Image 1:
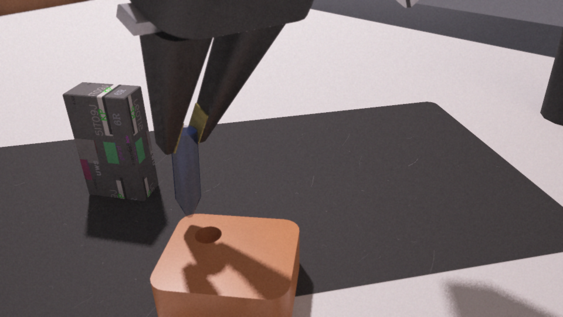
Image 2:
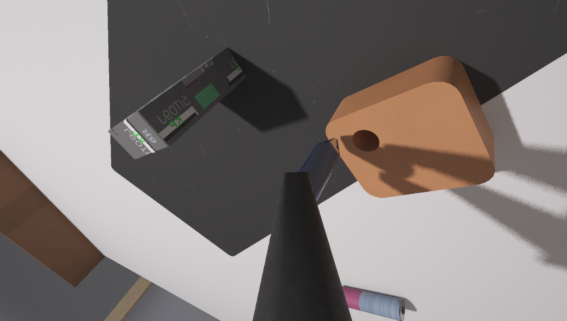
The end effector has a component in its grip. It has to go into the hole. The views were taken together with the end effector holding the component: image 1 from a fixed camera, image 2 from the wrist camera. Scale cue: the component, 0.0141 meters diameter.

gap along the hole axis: 5 mm
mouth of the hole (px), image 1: [208, 234]
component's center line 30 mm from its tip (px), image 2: [314, 174]
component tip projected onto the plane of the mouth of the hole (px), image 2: [337, 135]
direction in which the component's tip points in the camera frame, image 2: [0.44, -0.59, 0.68]
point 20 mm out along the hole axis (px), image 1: [204, 204]
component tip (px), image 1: [189, 215]
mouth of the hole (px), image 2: [365, 141]
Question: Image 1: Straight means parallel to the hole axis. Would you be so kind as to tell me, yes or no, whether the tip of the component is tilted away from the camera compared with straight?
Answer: No
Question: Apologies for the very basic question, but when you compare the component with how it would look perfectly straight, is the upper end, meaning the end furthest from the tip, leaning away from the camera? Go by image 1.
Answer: Yes
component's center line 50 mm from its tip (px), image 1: [183, 134]
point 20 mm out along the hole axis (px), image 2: [355, 165]
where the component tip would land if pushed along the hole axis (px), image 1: [190, 223]
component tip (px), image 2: [334, 140]
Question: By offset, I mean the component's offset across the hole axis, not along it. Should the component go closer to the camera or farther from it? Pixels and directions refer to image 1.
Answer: Closer
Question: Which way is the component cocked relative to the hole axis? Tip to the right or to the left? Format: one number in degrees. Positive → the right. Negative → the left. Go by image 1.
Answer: -4
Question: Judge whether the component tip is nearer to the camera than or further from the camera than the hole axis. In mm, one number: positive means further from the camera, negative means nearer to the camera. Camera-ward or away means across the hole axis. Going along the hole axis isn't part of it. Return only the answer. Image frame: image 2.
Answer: 4
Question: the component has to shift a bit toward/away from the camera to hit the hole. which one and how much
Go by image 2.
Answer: toward, 4 mm
